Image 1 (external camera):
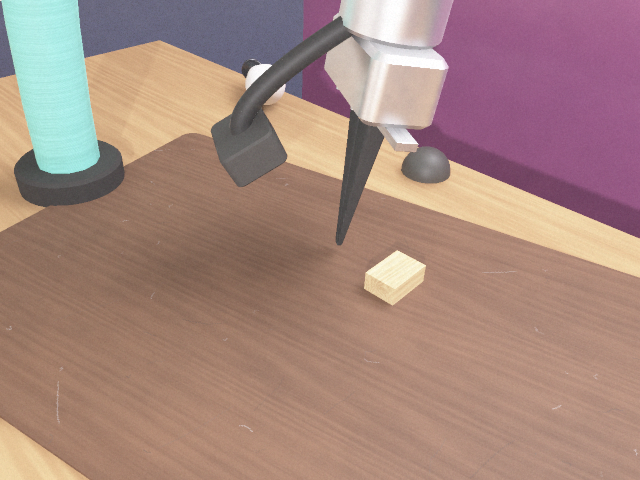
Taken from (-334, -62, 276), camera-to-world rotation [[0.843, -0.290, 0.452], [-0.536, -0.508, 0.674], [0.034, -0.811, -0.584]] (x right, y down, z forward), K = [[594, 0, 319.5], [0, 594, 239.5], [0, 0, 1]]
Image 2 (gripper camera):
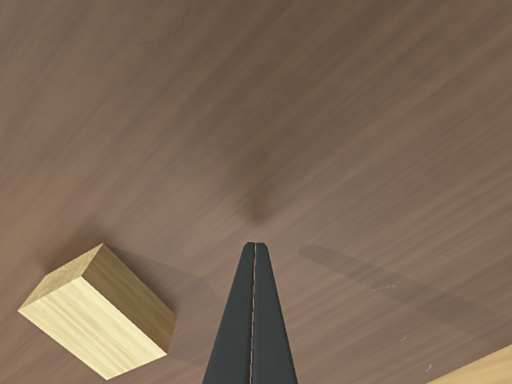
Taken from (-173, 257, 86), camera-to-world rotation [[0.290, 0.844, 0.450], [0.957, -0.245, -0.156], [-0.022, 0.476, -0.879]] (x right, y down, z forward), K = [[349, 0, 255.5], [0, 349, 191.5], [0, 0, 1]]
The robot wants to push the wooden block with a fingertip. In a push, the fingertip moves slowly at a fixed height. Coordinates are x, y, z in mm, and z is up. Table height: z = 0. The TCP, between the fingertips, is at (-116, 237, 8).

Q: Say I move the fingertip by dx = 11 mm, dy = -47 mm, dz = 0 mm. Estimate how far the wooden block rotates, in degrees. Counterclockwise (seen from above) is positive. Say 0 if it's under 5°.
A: 0

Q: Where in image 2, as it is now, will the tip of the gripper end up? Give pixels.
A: (122, 306)
